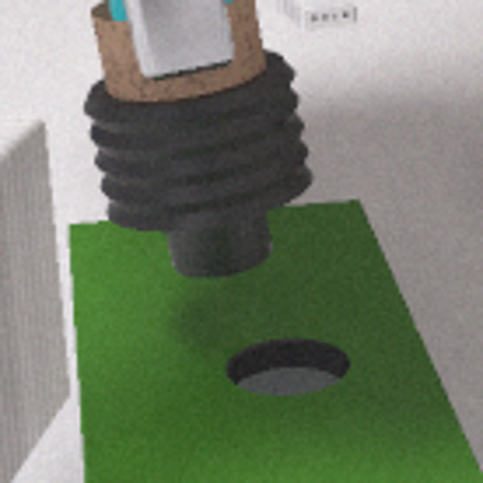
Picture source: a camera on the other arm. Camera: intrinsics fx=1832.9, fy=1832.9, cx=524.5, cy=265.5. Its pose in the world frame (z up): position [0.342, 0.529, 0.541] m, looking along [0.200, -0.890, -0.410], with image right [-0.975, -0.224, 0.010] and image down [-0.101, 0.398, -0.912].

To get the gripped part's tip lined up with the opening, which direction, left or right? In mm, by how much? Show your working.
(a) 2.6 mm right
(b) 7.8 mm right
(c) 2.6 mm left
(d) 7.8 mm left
Tip at (223,259), opening at (287,365)
Gap along the axis ≈ 12.0 mm
Pushed straight in, it lands at (228,338)
Its miss has a component of 57.4 px left
Scale that way ≈ 7.39 px/mm
Offset = 57.4 / 7.39 = 7.8 mm
=> b

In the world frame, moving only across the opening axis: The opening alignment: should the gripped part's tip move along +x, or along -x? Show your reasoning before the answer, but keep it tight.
Move right ≈ 7.8 mm, along [-0.93, -0.37, 0.00]
Move farther from the camera ≈ -9.4 mm, along [0.37, -0.93, 0.00]
x: 7.8 × -0.93 + -9.4 × 0.37 = -10.7 mm
=> -x

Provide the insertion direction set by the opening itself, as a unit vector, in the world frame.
[0.00, 0.00, -1.00]

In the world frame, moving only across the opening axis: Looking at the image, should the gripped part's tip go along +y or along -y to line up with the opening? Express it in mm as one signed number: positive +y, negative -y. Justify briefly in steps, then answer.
Move right ≈ 7.8 mm, along [-0.93, -0.37, 0.00]
Move farther from the camera ≈ -9.4 mm, along [0.37, -0.93, 0.00]
y: 7.8 × -0.37 + -9.4 × -0.93 = 5.9 mm
=> +5.9

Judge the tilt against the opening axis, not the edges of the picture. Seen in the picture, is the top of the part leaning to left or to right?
left

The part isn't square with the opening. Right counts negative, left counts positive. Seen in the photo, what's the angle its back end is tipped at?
7°

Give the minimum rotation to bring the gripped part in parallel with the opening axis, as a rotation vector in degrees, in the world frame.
[0, -8, 0]

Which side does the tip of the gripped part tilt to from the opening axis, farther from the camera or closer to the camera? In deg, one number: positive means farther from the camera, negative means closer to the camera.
-3

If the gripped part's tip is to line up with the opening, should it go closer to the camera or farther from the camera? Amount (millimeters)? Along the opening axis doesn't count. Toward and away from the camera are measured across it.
9.4 mm closer

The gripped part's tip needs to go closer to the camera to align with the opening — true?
Yes
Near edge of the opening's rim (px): (289,392)
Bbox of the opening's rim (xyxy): [229, 340, 345, 393]
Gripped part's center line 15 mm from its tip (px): (203,155)
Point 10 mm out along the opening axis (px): (284,298)
